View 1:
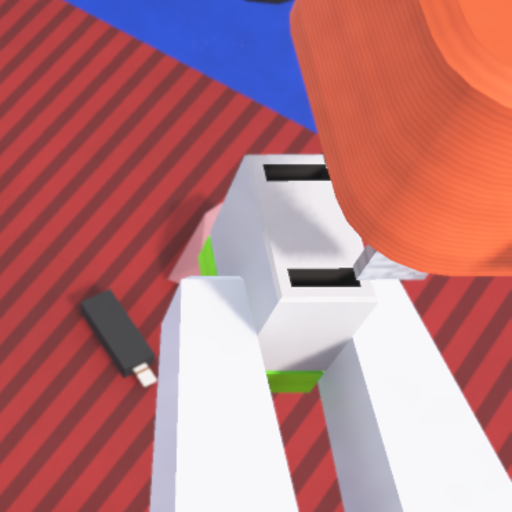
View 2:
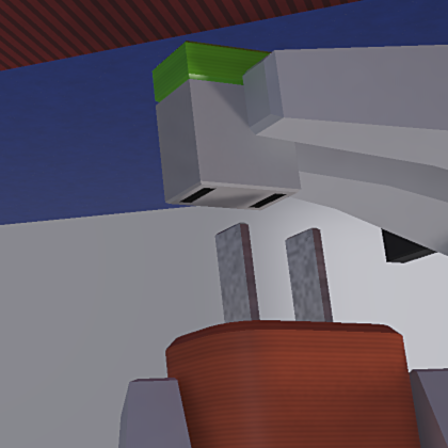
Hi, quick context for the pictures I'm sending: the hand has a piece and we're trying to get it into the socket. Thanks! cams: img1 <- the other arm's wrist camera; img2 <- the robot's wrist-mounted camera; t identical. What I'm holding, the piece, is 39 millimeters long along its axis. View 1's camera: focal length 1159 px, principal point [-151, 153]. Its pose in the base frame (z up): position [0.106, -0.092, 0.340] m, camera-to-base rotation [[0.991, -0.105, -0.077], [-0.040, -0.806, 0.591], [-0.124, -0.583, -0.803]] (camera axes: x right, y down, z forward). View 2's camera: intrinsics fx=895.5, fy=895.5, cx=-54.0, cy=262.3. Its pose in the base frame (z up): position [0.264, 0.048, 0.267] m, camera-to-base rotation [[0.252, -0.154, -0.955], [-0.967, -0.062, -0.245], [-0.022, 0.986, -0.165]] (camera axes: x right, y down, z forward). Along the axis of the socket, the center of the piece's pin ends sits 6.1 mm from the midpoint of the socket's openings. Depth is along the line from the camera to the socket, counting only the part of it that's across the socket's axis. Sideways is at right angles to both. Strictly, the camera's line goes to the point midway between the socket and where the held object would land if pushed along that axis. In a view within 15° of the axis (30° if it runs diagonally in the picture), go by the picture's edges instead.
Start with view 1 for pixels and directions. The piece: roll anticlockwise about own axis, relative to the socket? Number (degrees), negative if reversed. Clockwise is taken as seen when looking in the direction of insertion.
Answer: 0
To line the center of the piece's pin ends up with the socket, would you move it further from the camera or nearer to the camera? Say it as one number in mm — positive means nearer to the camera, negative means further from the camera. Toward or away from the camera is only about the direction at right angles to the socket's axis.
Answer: -0.3
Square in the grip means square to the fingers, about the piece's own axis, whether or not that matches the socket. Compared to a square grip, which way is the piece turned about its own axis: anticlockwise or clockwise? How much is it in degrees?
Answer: 20° clockwise
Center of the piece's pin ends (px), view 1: [370, 217]
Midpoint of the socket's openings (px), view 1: [310, 223]
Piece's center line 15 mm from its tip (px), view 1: [429, 127]
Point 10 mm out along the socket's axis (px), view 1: [341, 170]
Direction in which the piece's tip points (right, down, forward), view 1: [0.02, 0.57, 0.82]
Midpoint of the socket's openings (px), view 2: [232, 198]
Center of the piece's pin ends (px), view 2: [267, 230]
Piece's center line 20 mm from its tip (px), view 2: [283, 361]
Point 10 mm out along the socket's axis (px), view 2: [240, 260]
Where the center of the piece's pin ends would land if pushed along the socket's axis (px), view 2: [262, 192]
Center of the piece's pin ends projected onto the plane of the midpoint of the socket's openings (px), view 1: [349, 248]
